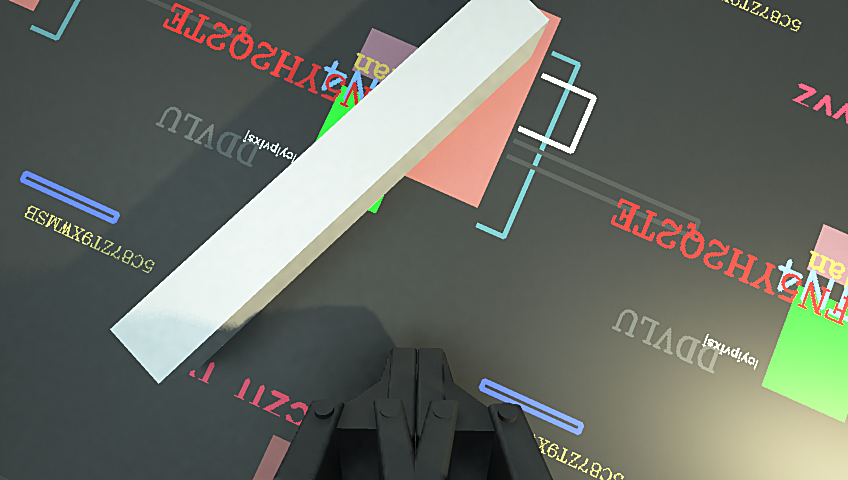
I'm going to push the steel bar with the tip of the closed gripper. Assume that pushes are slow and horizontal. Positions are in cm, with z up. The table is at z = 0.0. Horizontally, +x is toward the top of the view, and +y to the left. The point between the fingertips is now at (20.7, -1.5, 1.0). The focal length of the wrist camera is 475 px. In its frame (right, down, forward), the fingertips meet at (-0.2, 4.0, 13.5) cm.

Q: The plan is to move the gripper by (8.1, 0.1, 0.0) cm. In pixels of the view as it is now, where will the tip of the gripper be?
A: (414, 102)

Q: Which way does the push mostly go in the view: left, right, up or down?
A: up

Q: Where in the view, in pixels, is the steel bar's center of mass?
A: (343, 178)

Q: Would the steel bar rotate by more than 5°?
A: Yes

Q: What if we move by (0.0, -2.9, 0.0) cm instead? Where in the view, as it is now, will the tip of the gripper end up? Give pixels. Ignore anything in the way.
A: (519, 379)

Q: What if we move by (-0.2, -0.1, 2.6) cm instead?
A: (422, 410)

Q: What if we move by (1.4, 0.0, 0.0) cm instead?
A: (416, 330)
